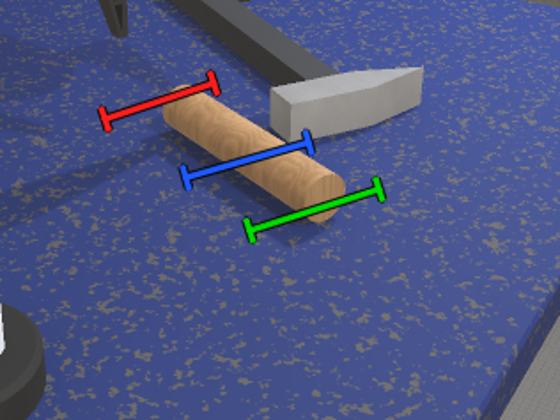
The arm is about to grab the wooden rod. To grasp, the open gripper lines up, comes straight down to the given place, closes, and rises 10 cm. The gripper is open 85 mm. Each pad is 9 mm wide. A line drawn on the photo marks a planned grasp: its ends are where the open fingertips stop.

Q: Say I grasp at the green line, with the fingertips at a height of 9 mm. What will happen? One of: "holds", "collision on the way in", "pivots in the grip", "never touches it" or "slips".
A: holds
